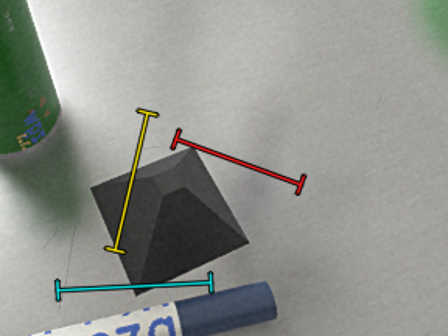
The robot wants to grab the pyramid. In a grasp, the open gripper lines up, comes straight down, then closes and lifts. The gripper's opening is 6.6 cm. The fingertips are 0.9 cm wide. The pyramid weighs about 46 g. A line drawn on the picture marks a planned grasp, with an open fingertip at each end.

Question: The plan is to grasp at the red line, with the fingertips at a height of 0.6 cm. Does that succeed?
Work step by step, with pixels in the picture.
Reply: Open fingertips: (176, 139) and (300, 184)
Way in: clear.
The fingers overlap it by 0.2 cm from their tips.
They only catch its edge, so the first finger pushes it aside.
Answer: No
